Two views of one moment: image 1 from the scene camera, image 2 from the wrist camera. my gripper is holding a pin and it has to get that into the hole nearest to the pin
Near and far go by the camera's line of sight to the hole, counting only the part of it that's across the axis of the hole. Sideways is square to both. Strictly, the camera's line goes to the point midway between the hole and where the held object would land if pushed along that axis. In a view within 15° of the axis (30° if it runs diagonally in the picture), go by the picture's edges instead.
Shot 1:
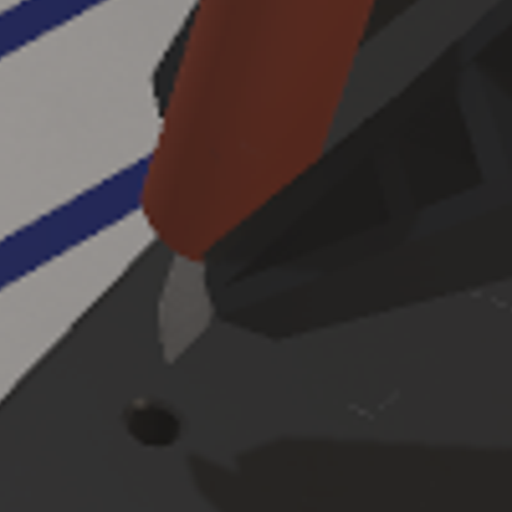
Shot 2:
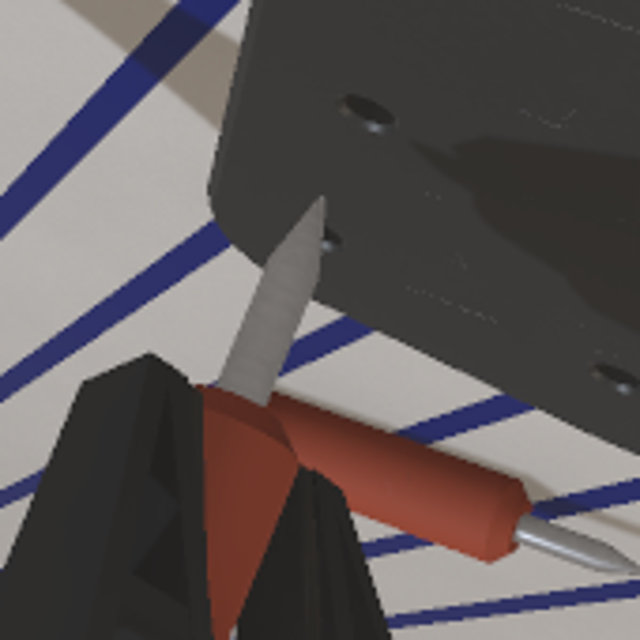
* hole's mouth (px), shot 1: (154, 422)
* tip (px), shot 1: (168, 359)
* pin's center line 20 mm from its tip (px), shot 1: (227, 179)
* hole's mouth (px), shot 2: (366, 114)
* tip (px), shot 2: (322, 198)
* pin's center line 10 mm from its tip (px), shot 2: (265, 337)
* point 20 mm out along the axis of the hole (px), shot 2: (233, 379)
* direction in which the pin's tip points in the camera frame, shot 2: [0.39, -0.89, 0.24]
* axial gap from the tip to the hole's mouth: 6.6 mm
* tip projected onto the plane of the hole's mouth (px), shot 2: (365, 112)
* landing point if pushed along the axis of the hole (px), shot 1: (153, 421)

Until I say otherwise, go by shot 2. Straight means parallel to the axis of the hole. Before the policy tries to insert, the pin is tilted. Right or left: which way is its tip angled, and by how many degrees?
Left, 4 degrees

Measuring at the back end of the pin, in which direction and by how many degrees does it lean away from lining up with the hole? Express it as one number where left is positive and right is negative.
-4°

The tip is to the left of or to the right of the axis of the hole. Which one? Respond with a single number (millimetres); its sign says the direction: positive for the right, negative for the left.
-0.1

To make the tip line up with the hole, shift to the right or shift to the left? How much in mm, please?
0.1 mm right

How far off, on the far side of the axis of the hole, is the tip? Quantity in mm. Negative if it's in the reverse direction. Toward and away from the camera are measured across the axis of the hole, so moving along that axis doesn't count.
-0.1
